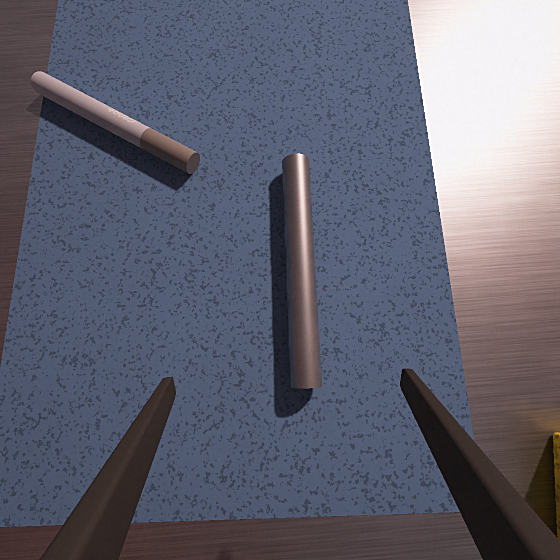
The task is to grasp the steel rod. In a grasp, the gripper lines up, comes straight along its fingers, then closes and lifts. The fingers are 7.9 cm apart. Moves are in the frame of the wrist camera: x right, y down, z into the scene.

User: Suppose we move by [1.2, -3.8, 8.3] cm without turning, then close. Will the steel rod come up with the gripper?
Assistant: No.
